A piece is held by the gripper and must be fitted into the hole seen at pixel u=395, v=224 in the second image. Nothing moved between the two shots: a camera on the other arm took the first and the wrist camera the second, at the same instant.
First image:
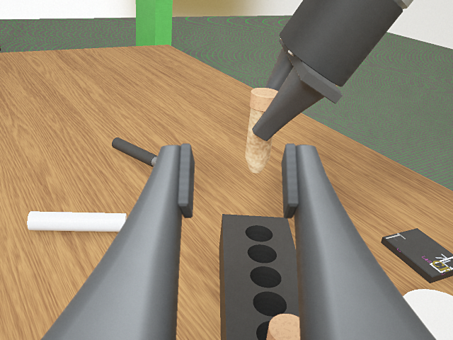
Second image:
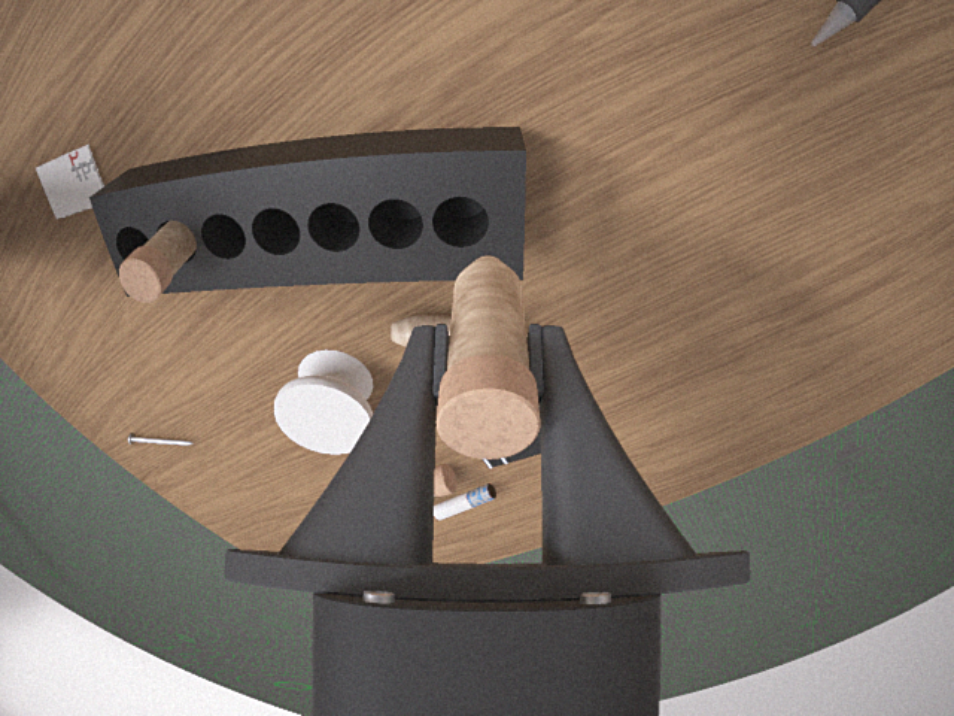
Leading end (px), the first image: (255, 170)
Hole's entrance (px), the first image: (262, 253)
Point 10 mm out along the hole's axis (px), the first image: (264, 241)
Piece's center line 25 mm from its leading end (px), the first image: (260, 135)
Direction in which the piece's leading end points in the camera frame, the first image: [-0.09, 0.88, 0.46]
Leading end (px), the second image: (487, 270)
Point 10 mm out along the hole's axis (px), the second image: (390, 237)
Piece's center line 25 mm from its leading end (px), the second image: (488, 328)
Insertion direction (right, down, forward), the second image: [0.02, -0.64, 0.77]
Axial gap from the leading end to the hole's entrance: 44.2 mm
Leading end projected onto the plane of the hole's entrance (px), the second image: (487, 203)
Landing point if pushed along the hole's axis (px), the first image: (248, 225)
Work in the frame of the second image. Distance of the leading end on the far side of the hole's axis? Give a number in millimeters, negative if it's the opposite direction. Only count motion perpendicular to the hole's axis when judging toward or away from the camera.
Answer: -13.9
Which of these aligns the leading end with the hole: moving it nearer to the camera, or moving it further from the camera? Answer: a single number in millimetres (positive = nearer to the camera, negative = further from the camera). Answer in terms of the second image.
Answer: -13.9
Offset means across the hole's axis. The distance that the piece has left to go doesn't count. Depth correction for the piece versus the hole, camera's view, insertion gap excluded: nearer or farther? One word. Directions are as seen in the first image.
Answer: nearer
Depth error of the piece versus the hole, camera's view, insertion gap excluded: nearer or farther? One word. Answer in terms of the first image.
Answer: farther
